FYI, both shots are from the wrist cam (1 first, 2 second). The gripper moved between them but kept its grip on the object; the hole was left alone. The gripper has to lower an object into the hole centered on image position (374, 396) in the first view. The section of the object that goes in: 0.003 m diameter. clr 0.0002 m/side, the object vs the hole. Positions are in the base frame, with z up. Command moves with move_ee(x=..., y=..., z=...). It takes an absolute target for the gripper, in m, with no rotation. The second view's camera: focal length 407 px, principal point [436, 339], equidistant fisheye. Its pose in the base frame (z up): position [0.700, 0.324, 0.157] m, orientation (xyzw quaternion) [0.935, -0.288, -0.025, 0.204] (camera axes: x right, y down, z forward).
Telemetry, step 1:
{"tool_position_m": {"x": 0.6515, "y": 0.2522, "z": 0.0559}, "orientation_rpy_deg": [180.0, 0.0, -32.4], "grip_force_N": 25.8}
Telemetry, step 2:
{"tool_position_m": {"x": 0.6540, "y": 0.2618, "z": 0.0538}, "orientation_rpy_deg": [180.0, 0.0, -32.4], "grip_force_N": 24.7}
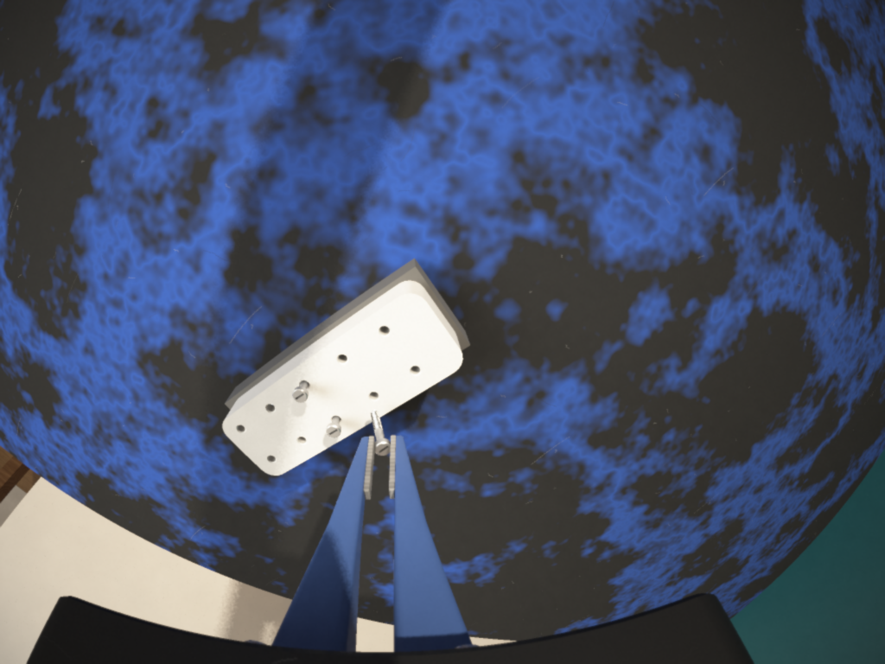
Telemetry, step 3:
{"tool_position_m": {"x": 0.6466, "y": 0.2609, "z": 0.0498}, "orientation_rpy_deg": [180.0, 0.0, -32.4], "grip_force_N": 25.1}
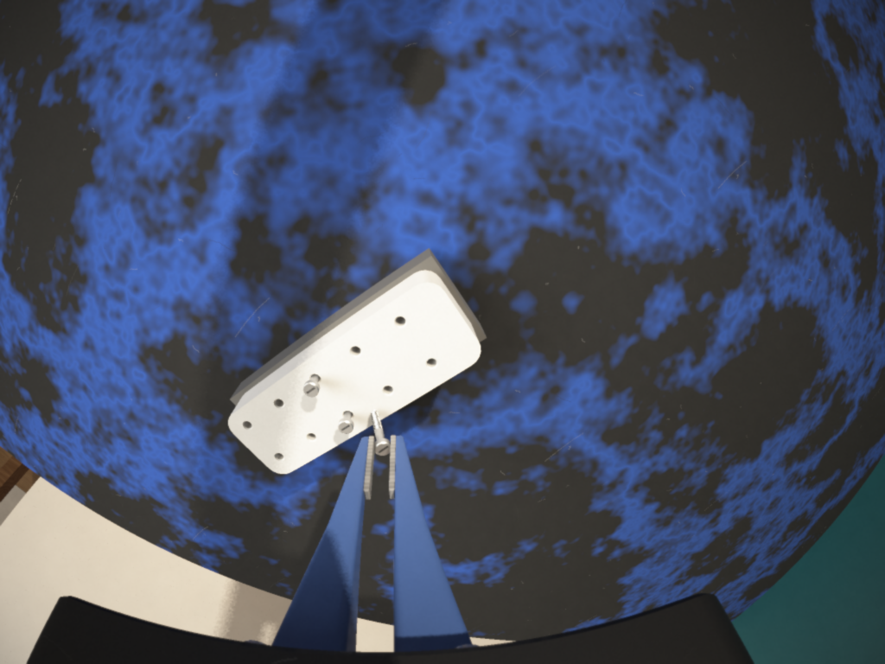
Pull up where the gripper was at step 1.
{"x": 0.6515, "y": 0.2522, "z": 0.0559}

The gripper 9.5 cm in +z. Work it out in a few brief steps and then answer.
Now at {"x": 0.6466, "y": 0.2609, "z": 0.0498}
Move by {"x": 0.0000, "y": 0.0000, "z": 0.0950}
x: 0.6466 + 0.0000 = 0.6466
y: 0.2609 + 0.0000 = 0.2609
z: 0.0498 + 0.0950 = 0.1448
=> move_ee(x=0.6466, y=0.2609, z=0.1448)
